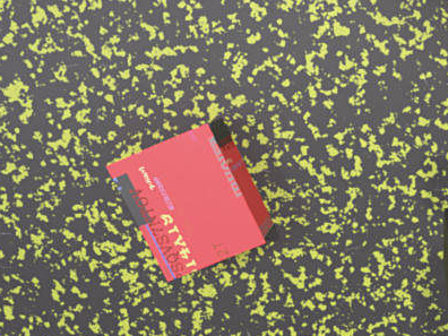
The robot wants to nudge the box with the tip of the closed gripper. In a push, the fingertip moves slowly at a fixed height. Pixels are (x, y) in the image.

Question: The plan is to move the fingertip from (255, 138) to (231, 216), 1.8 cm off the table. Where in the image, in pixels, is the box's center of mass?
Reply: (195, 198)

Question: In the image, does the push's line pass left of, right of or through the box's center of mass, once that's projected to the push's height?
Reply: Right of it

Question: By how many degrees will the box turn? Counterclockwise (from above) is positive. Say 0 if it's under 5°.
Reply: -21
